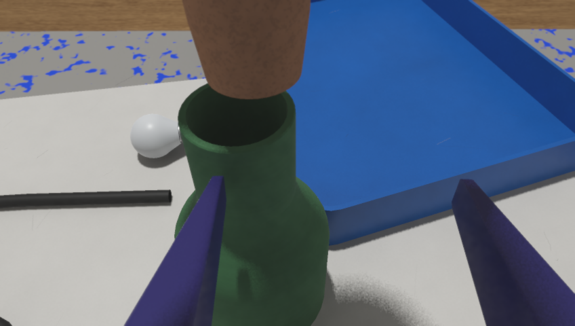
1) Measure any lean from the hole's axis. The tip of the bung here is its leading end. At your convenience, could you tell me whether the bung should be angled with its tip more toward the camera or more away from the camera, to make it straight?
Away
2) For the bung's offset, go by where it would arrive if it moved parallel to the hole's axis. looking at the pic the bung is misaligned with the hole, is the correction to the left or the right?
to the left
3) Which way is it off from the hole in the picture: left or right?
Right
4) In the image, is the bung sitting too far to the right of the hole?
Yes
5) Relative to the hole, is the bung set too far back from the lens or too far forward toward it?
Too far forward toward the lens, 3.2 mm.
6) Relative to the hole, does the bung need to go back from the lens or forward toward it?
Back from the lens, 3.2 mm.
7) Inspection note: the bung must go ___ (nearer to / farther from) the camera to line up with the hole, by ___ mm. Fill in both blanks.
Farther from, 3.2 mm
